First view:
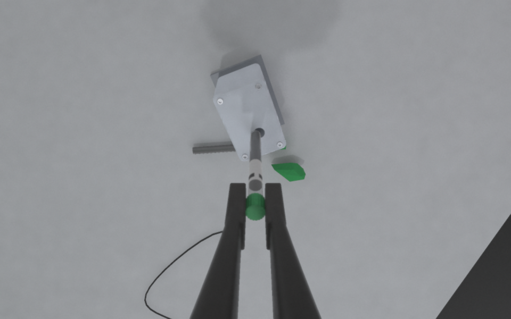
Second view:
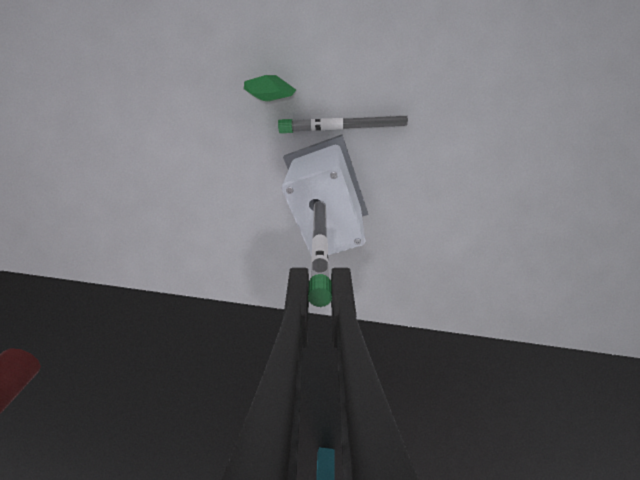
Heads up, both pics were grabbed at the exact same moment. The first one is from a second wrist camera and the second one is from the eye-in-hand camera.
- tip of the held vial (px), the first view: [255, 134]
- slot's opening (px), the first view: [259, 133]
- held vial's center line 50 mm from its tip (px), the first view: [255, 165]
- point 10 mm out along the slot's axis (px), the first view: [259, 138]
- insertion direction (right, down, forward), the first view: [-0.05, -0.49, 0.87]
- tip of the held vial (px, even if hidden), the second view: [319, 206]
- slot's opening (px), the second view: [315, 205]
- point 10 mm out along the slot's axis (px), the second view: [314, 211]
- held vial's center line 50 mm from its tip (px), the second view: [319, 242]
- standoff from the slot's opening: 2.3 mm
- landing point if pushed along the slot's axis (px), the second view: [320, 204]
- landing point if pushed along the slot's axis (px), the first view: [255, 133]
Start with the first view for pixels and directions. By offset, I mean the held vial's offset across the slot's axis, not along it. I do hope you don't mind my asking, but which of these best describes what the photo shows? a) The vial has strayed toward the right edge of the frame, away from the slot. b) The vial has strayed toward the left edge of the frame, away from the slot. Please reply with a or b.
b
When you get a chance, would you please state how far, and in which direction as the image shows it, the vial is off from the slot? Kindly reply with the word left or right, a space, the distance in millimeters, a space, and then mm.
left 3.2 mm
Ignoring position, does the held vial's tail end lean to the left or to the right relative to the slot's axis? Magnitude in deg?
left, 3 deg
